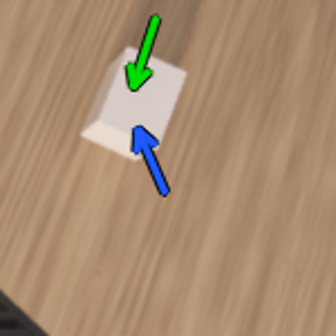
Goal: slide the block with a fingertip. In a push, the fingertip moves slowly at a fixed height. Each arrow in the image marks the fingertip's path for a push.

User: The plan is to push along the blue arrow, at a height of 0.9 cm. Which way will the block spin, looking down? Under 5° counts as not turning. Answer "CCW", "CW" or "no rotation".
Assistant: CW
